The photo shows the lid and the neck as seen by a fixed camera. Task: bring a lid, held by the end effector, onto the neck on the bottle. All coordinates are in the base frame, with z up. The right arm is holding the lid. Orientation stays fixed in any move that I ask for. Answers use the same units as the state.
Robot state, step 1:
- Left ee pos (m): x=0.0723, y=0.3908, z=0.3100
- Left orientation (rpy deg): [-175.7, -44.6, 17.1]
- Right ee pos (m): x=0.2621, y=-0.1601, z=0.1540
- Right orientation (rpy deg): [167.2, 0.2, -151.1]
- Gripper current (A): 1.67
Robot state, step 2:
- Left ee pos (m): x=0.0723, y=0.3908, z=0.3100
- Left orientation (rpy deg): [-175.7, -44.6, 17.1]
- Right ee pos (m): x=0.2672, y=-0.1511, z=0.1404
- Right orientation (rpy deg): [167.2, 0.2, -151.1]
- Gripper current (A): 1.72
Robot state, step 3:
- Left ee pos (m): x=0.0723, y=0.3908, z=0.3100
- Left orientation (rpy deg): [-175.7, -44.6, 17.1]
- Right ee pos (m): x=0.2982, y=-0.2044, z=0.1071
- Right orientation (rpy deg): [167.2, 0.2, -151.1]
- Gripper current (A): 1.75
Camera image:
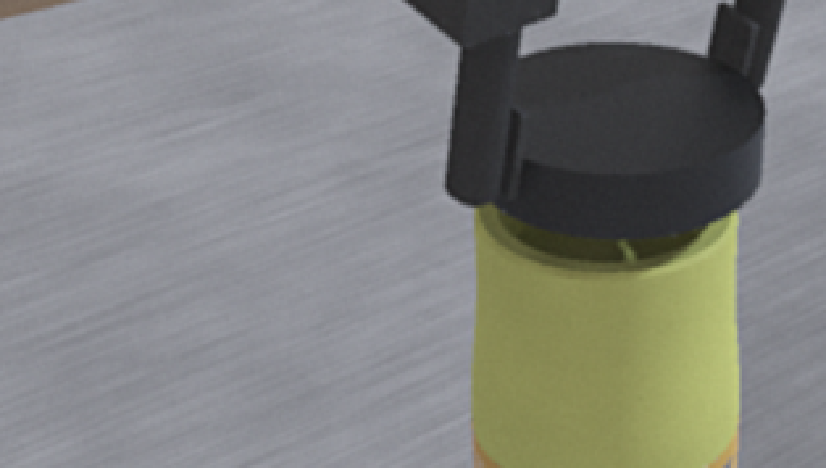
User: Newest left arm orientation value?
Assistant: [-175.7, -44.6, 17.1]
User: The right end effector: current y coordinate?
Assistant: -0.2044
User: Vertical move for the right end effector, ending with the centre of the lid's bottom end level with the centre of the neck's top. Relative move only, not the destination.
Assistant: x=0.0000, y=0.0000, z=-0.0083
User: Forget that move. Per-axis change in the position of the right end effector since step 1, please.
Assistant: x=0.0361, y=-0.0443, z=-0.0469
